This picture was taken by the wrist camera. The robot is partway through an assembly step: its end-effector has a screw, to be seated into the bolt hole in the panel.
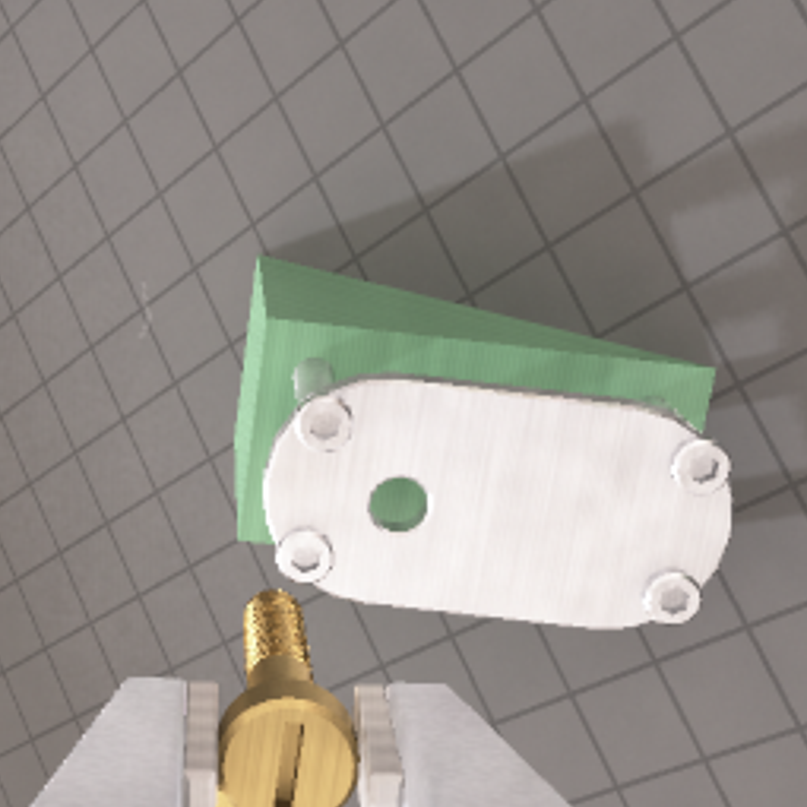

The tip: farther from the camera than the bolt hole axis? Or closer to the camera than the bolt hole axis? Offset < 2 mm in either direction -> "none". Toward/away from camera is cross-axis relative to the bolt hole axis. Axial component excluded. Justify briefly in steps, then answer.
Tip at [272, 616], bolt hole at [400, 506]
Gap along the axis ≈ 20.8 mm
Pushed straight in, it lands at [267, 541]
Its miss has a component of 9.5 px farther from the camera
Scale that way ≈ 8.45 px/mm
Offset = 9.5 / 8.45 = 1.1 mm
=> none

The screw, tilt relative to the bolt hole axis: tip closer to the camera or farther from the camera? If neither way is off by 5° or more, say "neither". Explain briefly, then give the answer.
If it were straight, the screw would be seen about 24° from end-on
It's seen about 22° from end-on
Its rear end leans 24 - 22 = 2° closer to the camera, so its tip points farther from the camera
=> neither
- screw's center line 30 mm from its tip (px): [287, 758]
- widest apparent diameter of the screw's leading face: 59 px
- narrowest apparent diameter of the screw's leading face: 54 px
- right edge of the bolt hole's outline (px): [428, 500]
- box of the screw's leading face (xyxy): [243, 588, 302, 643]
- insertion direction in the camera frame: [0.04, -0.28, 0.96]
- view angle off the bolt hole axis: 20°
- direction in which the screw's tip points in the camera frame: [0.03, -0.26, 0.97]
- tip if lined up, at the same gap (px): [423, 577]
